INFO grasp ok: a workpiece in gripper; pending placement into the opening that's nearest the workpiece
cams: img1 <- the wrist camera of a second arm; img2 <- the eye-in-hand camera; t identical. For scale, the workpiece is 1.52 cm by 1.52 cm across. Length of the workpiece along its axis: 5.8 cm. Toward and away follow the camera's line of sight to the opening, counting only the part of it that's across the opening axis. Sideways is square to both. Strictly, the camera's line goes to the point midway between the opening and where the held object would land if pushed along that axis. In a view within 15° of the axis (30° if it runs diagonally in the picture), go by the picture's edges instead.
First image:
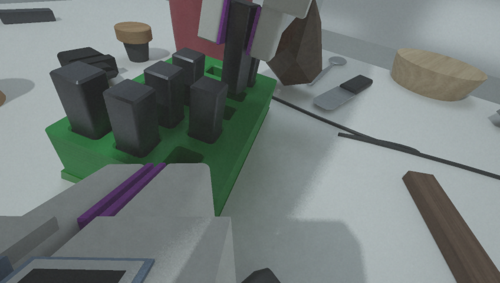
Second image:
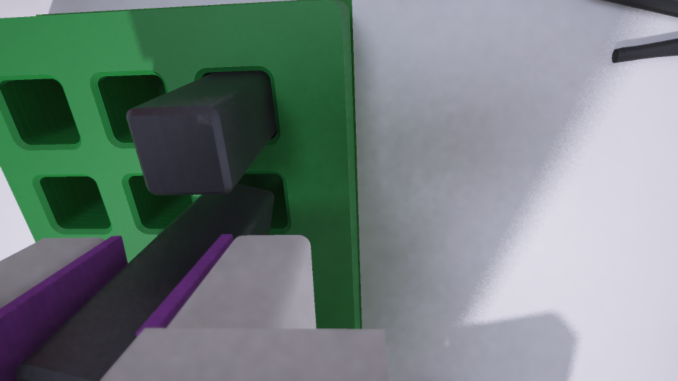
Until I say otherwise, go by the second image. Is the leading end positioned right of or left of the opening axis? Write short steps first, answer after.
Leading end at [243, 210], opening at [253, 204]
Gap along the axis ≈ 3.0 mm
Pushed straight in, it lands at [247, 204]
Its miss has a component of 5.9 px left
Scale that way ≈ 3.87 px/mm
Offset = 5.9 / 3.87 = 1.5 mm
So: Left

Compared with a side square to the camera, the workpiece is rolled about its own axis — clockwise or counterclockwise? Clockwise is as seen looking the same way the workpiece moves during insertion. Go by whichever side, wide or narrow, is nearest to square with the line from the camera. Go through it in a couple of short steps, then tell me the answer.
Across its leading end, its midline runs from [218, 204] to [268, 215]
Square to the camera, that would run from [221, 194] to [264, 225]
So it's rolled about 27° counterclockwise
So: Counterclockwise

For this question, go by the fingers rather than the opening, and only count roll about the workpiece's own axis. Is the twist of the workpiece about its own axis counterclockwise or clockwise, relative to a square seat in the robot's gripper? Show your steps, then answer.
Across its leading end, its midline runs from [218, 204] to [268, 215]
Square in the fingers, that would run from [218, 209] to [268, 210]
So it's rolled about 14° clockwise
So: Clockwise

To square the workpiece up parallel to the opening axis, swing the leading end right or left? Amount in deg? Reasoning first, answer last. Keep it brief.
Leading end at [243, 210]
10 mm back along its center line: [228, 229]
If it were straight, that would be at [230, 230]
The difference has a component of 2.3 px left
At about 4.39 px/mm, that's 2.3 / 4.39 = 0.5 mm
Its rear end leans asin(0.5 / 10) = 3° that way, so its leading end points right
So: 3 degrees left

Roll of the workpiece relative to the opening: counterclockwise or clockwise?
Clockwise
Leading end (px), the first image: [233, 89]
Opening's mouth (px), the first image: [234, 93]
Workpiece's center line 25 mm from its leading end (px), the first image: [237, 56]
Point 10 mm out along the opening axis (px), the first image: [236, 81]
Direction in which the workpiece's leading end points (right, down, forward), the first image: [-0.19, 0.77, 0.61]
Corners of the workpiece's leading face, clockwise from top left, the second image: [220, 181], [271, 192], [265, 237], [216, 226]
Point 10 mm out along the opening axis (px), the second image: [242, 223]
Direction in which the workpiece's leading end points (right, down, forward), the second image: [0.12, -0.40, 0.91]
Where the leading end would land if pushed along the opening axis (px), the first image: [232, 92]
